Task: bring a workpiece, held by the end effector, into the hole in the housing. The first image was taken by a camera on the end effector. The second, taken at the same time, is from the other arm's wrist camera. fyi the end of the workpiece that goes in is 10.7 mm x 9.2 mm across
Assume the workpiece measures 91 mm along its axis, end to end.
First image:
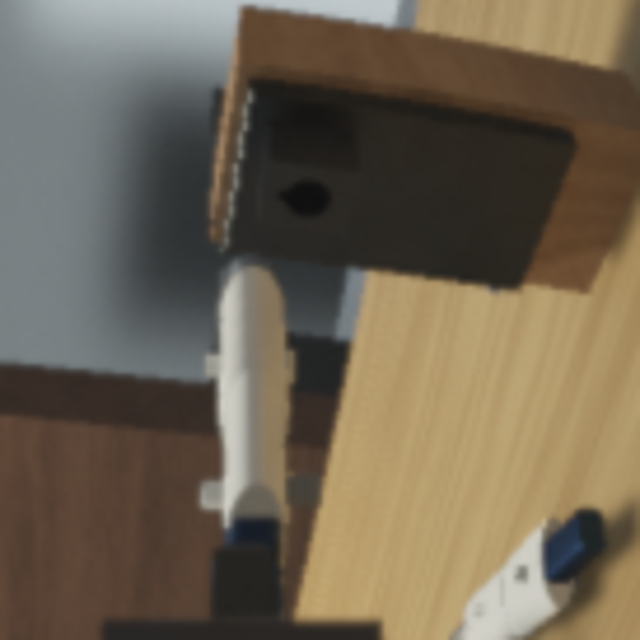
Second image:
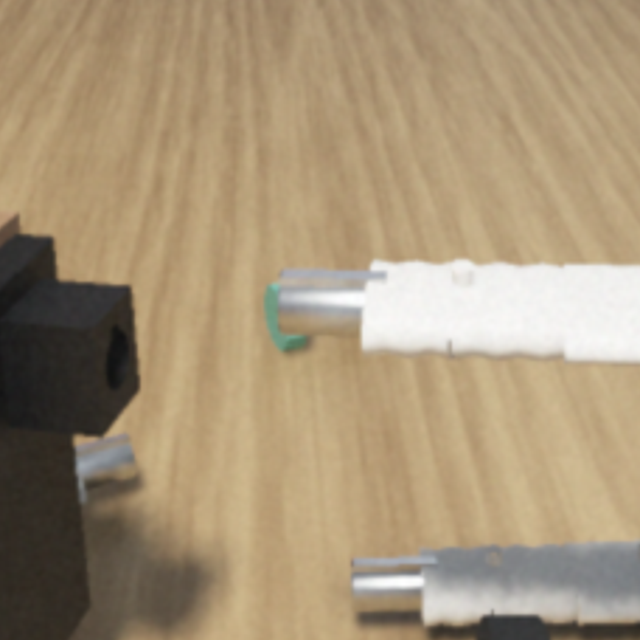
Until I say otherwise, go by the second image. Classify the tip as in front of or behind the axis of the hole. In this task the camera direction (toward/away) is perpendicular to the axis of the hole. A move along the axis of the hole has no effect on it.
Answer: in front
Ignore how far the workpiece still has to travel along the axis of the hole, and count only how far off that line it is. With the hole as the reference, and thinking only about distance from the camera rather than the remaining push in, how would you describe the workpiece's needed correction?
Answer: Further from the camera
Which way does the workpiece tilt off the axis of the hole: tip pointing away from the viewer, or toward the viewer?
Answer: toward
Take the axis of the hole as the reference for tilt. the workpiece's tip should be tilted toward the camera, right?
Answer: no
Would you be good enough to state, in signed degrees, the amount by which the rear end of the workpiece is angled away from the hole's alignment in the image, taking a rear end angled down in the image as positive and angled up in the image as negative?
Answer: -3°
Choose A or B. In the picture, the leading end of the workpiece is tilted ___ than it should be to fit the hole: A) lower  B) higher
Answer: A
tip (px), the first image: (252, 274)
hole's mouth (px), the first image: (308, 199)
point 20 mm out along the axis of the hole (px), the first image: (311, 257)
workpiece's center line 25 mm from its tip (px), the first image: (253, 352)
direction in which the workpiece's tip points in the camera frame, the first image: [0.02, -0.69, 0.72]
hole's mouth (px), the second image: (117, 360)
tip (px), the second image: (282, 305)
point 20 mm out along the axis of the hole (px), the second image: (231, 371)
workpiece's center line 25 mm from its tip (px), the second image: (438, 309)
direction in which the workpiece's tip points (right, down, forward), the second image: [-0.99, 0.00, 0.15]
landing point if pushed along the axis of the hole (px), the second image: (114, 291)
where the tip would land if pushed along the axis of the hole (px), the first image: (253, 187)
